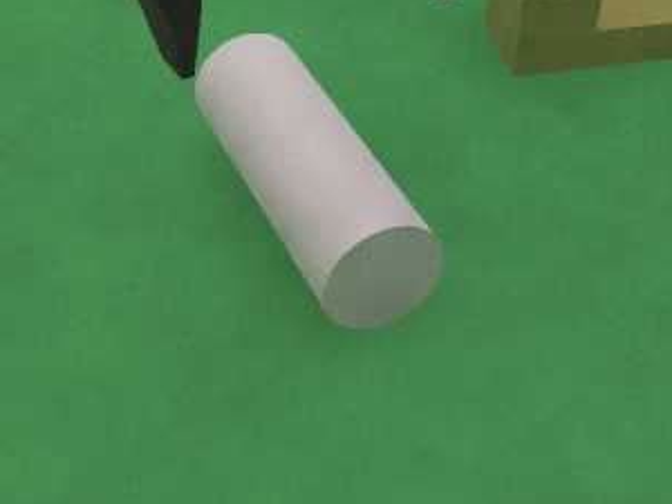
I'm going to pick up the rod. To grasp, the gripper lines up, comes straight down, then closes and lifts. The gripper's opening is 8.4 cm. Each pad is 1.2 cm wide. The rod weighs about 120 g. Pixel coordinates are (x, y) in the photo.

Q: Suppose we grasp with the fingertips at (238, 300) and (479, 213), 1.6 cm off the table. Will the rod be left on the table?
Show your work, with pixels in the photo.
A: Way in: clear.
The fingers overlap it by 2.3 cm from their tips.
Width at the pads: 3.9 cm
Once gripped, the pads press on it head-on.
Weight: about 120 g
Center of mass: (309, 170), 4.1 cm horizontally from the middle of where it's gripped
The pads can hold that.
Answer: No.
